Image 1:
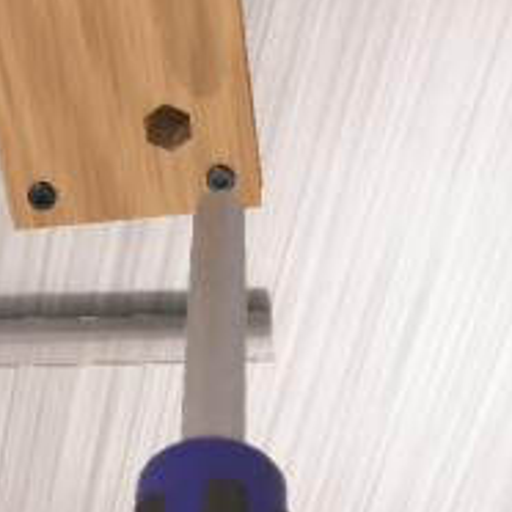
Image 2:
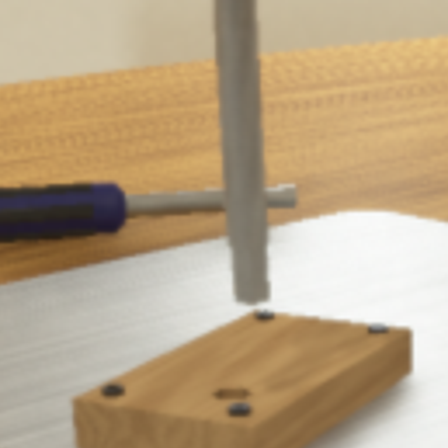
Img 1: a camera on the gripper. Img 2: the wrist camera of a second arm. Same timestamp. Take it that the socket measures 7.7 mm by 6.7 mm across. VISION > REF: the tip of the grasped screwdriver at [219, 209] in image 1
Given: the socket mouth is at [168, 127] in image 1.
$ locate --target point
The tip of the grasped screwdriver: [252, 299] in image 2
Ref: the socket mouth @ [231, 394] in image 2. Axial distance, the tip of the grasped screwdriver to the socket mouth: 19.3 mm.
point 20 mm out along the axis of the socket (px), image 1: [158, 187]
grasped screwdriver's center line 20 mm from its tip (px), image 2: [244, 187]
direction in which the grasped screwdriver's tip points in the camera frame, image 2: [0.00, 0.93, 0.37]
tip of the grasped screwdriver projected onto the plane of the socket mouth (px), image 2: [256, 406]
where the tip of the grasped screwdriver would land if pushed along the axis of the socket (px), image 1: [223, 150]
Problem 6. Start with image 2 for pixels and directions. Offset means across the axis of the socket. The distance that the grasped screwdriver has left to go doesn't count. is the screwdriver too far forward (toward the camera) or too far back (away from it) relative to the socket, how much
too far forward, 7.7 mm
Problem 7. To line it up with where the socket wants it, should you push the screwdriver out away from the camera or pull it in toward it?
Push out
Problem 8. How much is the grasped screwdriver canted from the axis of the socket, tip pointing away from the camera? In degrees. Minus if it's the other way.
5
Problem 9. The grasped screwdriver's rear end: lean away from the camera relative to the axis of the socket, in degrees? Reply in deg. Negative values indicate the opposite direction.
-5
